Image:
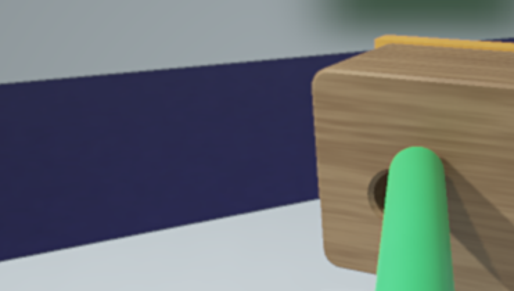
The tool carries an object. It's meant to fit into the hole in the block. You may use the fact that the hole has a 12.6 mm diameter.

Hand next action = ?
Swing the object's tail end 20 degrees to the left, pivoting on its tip. Move the object 6.3 mm to the left and 8.6 mm toward the bottom of the picture. Then guide it straight in.

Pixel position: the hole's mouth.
(395, 198)

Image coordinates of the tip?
(416, 171)

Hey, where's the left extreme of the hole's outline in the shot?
(371, 194)
